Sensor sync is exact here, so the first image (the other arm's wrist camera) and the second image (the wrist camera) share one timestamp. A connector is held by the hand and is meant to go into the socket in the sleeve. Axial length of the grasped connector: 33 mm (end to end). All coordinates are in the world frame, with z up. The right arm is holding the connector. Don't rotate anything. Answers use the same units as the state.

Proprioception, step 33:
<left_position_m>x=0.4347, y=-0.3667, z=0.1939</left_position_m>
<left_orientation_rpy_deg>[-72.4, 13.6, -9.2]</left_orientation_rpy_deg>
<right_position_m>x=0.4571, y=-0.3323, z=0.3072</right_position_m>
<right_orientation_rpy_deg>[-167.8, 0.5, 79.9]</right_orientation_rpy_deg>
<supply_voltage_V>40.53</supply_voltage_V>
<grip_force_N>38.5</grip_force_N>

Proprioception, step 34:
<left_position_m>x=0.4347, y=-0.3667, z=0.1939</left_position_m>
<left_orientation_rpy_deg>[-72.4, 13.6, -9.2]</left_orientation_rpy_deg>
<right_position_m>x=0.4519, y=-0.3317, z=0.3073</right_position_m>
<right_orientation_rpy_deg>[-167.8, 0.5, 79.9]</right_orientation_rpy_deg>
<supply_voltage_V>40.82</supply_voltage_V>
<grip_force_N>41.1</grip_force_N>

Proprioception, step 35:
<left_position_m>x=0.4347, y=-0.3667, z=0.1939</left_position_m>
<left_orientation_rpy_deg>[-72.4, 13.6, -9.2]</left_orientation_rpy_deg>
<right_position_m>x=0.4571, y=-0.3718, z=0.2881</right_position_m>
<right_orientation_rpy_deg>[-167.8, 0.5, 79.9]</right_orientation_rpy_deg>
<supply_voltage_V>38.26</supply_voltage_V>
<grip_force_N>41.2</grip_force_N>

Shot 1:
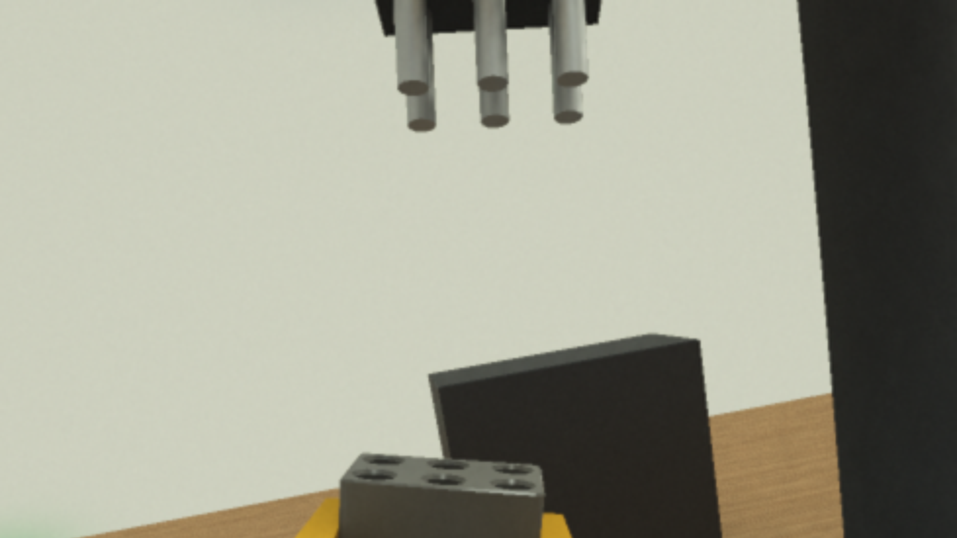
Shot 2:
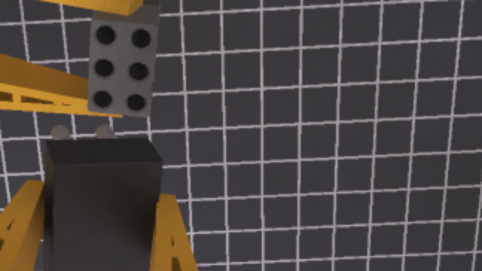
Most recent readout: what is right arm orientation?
[-167.8, 0.5, 79.9]
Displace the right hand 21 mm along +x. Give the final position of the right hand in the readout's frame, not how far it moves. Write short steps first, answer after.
Now at x=0.4571, y=-0.3718, z=0.2881
Move by x=0.0210, y=0.0000, z=0.0000
x: 0.4571 + 0.0210 = 0.4781
y: -0.3718 + 0.0000 = -0.3718
z: 0.2881 + 0.0000 = 0.2881
So: x=0.4781, y=-0.3718, z=0.2881
